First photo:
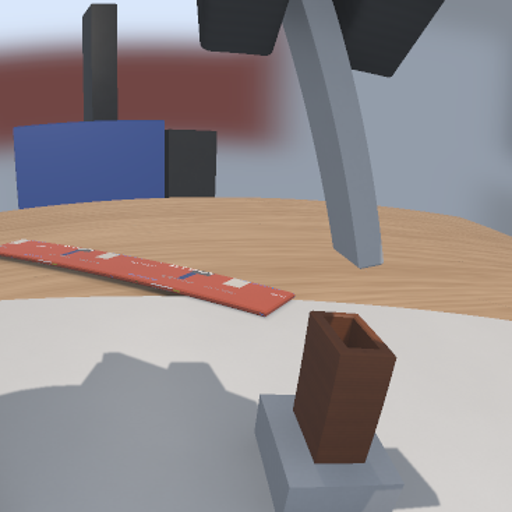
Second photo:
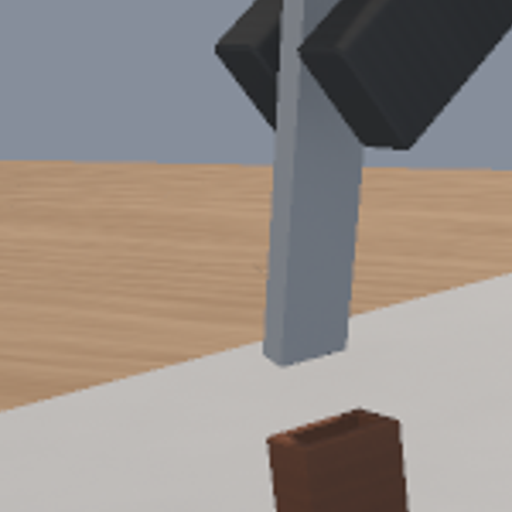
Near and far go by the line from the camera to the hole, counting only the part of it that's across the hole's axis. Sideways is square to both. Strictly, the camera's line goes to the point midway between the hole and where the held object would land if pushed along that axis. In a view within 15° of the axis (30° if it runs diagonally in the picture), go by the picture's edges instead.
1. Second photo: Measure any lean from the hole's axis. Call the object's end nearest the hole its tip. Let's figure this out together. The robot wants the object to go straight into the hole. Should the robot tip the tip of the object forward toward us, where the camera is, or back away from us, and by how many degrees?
Forward toward us, 14 degrees.

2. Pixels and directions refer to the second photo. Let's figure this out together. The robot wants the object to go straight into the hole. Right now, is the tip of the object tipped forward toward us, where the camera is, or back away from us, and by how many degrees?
Back away from us, 14 degrees.

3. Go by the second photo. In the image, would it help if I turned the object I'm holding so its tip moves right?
Yes

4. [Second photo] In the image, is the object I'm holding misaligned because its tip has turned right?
No

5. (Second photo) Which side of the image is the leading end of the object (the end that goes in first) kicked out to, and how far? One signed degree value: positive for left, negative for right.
10°

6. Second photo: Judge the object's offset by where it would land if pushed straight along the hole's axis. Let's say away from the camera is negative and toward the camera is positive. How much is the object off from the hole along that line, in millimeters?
+1.5 mm

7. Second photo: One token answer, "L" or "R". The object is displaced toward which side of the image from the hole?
L

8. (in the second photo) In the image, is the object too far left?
Yes
